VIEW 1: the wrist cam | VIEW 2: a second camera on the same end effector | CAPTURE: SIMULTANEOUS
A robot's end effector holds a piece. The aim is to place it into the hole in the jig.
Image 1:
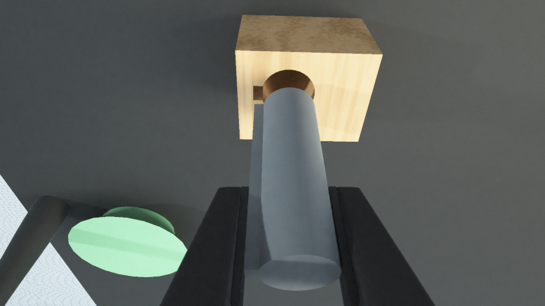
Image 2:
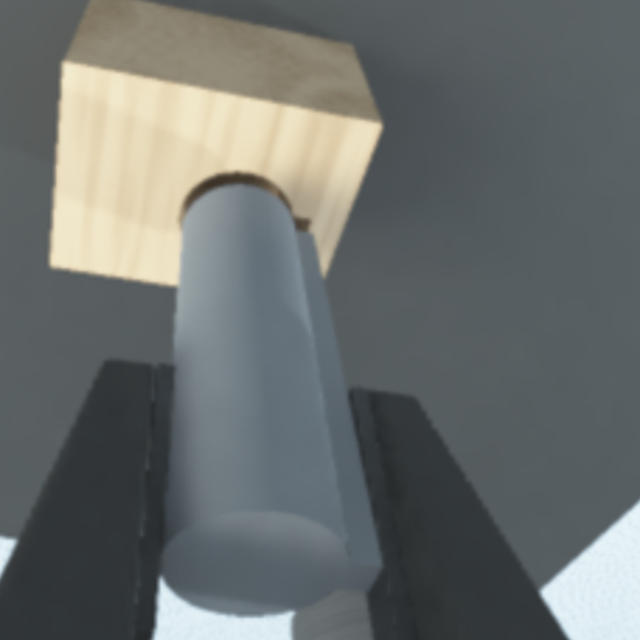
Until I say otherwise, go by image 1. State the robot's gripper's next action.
Swing the piece's tail end 2.4° towards the camera, pivoting on its tip. Shift the piece 2.2 mm towards the camera. Then slide it straight in.
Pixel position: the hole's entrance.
(287, 94)
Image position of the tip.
(288, 109)
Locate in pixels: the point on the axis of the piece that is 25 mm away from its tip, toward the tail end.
(291, 154)
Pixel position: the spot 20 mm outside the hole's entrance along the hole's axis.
(290, 124)
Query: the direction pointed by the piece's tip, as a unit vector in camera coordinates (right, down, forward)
[0.00, -0.71, 0.71]
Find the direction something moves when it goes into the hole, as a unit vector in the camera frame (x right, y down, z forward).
[0.00, -0.68, 0.73]
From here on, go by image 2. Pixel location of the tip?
(238, 234)
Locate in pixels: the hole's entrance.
(235, 221)
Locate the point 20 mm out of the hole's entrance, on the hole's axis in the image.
(237, 287)
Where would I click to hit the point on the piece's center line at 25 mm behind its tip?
(242, 323)
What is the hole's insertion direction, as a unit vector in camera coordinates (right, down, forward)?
[0.00, -0.65, 0.76]
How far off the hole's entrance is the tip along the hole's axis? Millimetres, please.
7.7 mm
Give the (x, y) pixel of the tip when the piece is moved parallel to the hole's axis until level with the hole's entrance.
(237, 211)
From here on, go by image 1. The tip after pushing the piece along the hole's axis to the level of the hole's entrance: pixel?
(288, 98)
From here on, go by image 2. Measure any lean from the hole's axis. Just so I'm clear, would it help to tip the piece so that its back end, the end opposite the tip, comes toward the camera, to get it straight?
No
